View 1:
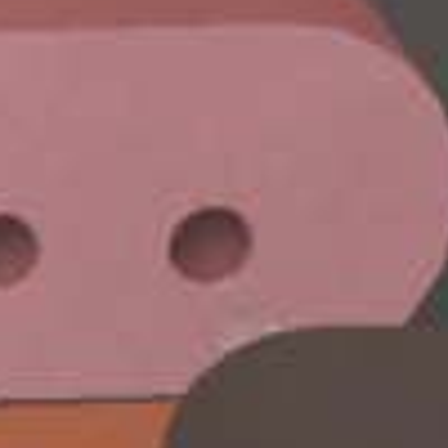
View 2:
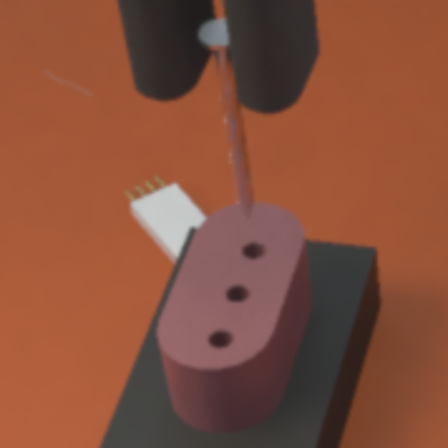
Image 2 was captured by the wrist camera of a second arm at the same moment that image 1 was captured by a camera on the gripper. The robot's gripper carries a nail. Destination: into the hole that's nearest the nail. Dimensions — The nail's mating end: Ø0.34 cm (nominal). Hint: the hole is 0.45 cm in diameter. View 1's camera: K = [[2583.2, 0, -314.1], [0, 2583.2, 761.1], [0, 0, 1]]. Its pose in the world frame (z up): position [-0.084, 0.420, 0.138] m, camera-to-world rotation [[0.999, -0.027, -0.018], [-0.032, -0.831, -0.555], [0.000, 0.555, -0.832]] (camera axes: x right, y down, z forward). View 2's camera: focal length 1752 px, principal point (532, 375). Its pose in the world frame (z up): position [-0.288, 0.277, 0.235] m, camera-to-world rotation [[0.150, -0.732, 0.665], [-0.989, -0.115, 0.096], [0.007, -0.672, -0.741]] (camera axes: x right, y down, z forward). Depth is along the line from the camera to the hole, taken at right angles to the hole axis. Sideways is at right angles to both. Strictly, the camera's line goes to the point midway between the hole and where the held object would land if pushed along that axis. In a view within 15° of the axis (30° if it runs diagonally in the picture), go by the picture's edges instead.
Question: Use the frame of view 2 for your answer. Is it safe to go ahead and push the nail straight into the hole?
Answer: Yes. It's lined up and straight, so slide it straight in.
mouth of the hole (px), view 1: (211, 247)
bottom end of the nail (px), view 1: (233, 310)
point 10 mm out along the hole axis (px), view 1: (243, 322)
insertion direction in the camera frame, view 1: [0.00, -0.55, 0.83]
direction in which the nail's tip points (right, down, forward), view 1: [0.00, -0.56, 0.83]
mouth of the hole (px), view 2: (254, 250)
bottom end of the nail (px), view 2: (248, 218)
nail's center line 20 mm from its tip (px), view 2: (236, 135)
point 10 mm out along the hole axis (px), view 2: (248, 211)
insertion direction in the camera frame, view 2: [-0.01, 0.67, 0.74]
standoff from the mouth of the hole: 8 mm
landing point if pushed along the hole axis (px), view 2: (253, 250)
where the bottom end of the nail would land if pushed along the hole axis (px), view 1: (206, 247)
